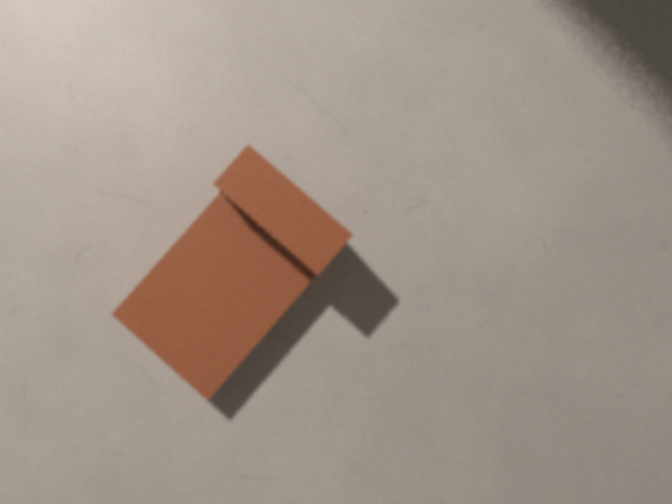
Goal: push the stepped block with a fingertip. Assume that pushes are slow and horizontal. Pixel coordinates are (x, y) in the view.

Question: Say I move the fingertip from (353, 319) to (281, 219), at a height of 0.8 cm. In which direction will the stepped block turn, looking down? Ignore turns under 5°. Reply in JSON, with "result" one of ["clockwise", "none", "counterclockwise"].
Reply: {"result": "counterclockwise"}
